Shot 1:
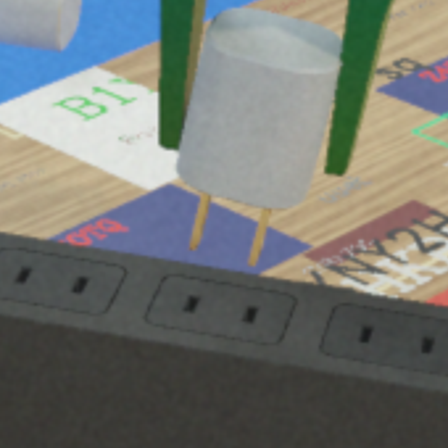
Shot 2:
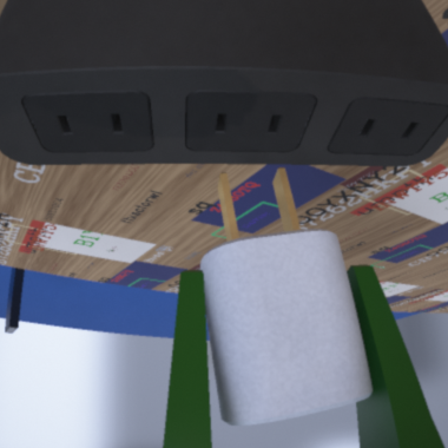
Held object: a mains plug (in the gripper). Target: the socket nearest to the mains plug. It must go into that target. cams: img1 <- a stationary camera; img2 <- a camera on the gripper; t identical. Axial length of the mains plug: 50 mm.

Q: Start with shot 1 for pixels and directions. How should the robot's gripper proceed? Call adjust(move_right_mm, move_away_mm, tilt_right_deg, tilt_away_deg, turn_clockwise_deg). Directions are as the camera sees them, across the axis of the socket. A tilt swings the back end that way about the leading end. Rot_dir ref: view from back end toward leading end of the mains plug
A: adjust(0.6, 0.5, -6, 1, 0)
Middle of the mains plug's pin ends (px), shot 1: (224, 252)
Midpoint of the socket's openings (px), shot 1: (220, 309)
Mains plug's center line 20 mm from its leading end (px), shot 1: (244, 168)
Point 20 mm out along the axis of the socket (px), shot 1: (230, 225)
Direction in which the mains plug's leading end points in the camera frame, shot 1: [-0.11, 0.81, 0.58]
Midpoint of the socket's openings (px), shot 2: (248, 124)
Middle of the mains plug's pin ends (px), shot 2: (250, 176)
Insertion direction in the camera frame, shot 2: [-0.02, -0.89, 0.46]
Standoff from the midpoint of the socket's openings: 13.9 mm
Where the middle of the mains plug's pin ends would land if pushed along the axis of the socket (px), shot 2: (245, 125)
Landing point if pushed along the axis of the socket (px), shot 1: (217, 310)
